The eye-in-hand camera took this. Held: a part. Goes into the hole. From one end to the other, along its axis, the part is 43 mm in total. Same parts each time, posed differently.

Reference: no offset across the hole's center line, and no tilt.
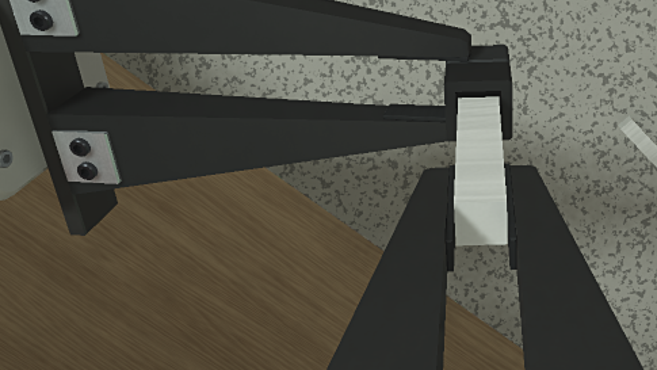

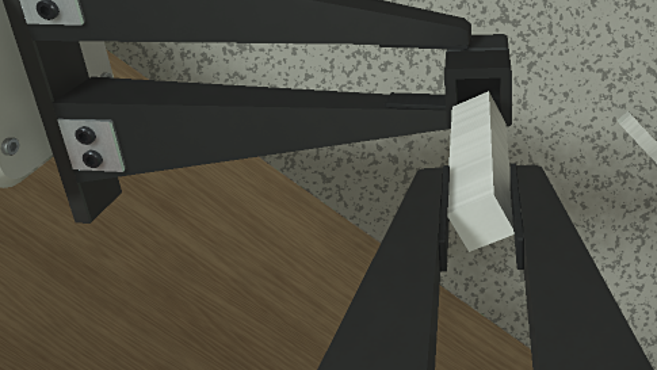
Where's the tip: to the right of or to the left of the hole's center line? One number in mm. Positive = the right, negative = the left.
0.0
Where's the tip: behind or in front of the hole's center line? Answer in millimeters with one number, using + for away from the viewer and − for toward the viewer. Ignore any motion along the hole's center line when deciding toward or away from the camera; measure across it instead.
1.7
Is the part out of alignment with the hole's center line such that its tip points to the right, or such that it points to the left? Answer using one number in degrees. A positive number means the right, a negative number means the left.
0
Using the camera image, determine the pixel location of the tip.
(479, 115)
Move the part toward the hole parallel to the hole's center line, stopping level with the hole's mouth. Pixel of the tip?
(479, 104)

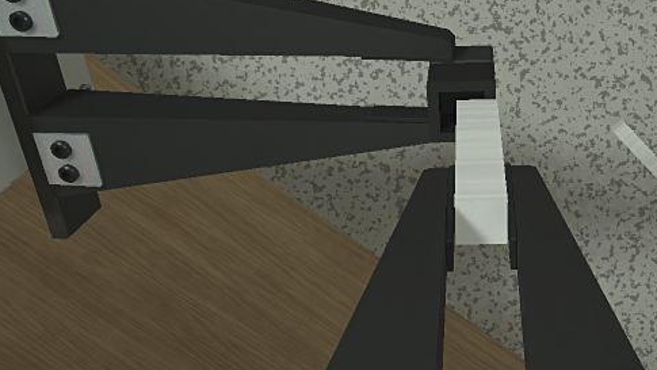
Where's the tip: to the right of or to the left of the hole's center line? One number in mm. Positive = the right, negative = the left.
3.7
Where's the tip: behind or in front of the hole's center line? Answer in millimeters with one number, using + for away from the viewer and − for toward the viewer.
1.2
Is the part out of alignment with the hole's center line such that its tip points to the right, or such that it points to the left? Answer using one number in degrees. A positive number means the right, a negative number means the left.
-1
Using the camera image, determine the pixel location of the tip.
(477, 117)
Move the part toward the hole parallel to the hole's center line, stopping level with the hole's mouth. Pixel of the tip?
(477, 116)

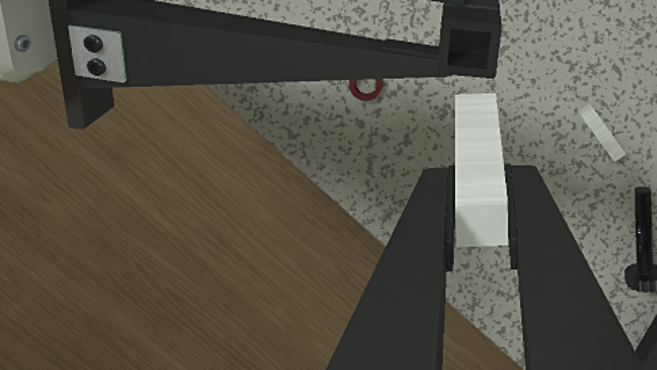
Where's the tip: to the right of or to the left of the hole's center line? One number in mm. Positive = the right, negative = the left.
1.8
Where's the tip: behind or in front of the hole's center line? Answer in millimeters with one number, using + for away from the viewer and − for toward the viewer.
4.5
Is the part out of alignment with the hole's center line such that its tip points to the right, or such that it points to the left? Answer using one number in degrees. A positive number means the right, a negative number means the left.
-1
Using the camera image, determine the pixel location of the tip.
(475, 111)
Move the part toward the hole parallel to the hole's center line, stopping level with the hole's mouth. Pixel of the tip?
(475, 63)

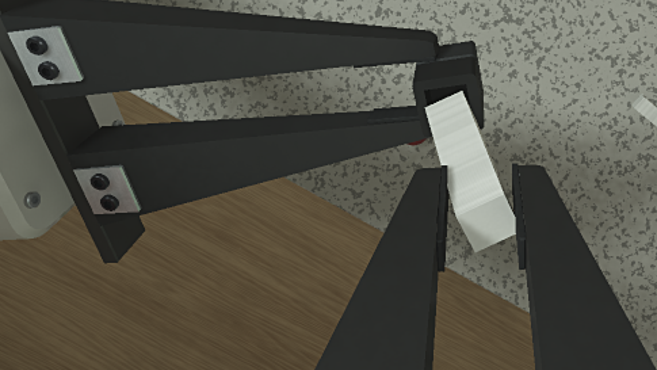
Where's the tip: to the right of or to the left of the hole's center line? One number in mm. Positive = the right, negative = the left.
0.8
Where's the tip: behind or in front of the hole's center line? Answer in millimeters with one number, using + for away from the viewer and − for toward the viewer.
-4.6
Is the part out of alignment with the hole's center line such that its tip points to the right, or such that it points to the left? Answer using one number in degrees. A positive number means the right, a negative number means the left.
-11
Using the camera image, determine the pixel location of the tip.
(451, 115)
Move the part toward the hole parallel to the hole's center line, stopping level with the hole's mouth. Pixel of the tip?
(452, 90)

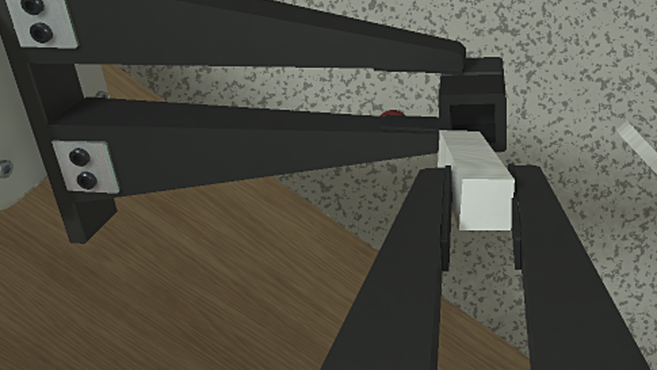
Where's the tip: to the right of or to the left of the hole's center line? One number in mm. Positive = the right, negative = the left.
-3.5
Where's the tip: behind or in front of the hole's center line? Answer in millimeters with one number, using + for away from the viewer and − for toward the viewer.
5.0
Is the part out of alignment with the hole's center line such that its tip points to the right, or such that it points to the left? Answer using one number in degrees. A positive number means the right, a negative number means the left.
-8
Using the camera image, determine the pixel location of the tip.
(458, 150)
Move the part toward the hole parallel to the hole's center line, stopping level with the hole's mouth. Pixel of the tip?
(458, 141)

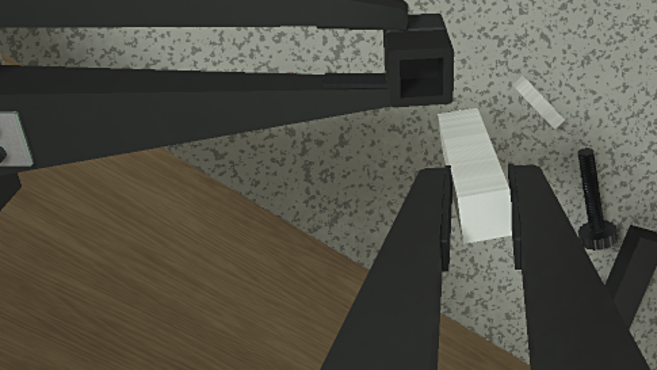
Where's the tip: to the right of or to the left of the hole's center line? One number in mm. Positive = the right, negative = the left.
6.0
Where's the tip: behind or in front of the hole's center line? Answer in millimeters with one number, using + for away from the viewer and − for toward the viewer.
8.0
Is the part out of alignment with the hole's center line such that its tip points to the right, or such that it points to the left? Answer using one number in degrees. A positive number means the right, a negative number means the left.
0
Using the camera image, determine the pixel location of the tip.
(459, 129)
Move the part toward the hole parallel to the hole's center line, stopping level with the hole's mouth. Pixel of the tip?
(450, 97)

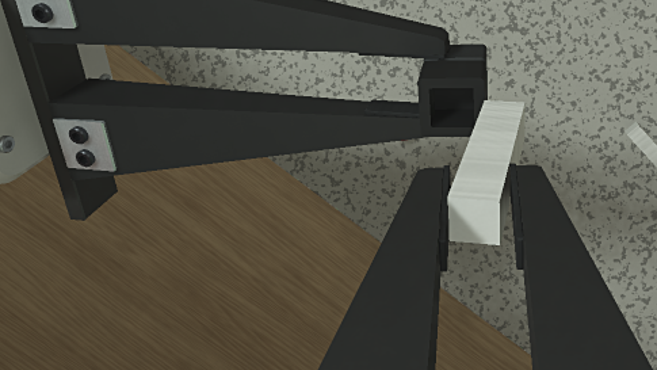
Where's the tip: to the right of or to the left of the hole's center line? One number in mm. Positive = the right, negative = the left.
13.5
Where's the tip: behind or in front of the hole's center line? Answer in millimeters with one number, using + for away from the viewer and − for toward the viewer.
-1.4
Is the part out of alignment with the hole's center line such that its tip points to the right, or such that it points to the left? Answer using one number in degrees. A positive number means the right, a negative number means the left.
8
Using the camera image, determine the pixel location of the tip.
(504, 119)
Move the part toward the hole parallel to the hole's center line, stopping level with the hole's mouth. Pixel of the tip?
(504, 107)
